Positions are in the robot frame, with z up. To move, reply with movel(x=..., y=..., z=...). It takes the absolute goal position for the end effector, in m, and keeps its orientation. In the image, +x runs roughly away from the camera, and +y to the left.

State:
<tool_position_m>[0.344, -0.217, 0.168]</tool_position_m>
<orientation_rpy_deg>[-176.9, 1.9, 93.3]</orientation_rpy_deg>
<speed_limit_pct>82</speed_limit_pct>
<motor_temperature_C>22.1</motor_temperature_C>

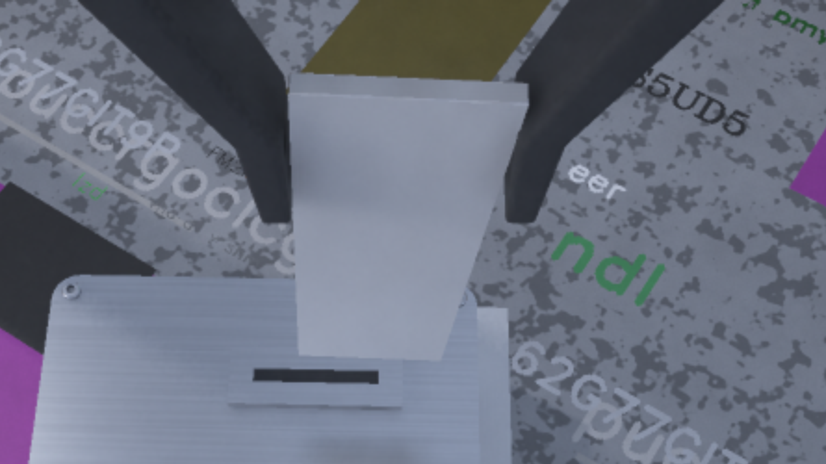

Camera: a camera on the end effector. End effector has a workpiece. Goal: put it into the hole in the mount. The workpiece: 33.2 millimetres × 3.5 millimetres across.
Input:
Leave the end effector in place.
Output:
movel(x=0.344, y=-0.217, z=0.168)
